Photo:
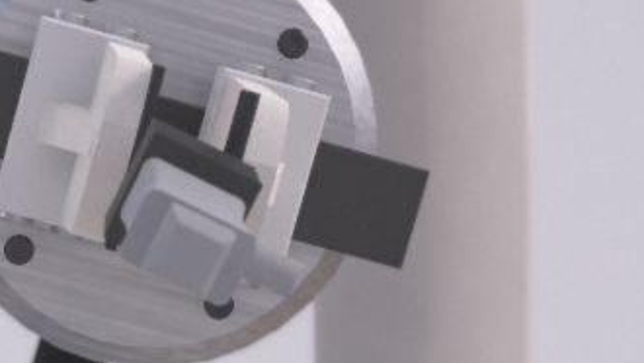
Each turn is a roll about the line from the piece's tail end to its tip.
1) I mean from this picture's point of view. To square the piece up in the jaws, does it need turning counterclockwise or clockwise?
counterclockwise
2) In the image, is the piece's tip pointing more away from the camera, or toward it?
toward
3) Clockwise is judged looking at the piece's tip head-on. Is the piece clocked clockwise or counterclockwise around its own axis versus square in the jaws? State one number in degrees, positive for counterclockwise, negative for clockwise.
-11
